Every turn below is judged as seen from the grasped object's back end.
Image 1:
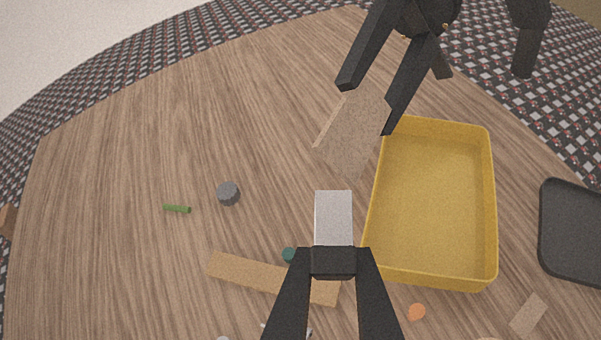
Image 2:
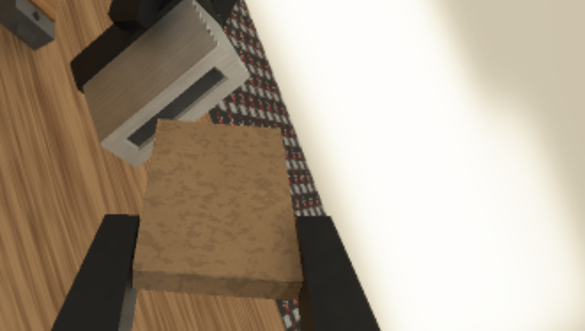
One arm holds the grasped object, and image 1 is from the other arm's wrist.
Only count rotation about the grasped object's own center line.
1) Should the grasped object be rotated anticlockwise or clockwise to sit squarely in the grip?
anticlockwise
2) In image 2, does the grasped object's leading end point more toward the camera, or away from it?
away
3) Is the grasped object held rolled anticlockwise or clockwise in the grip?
clockwise
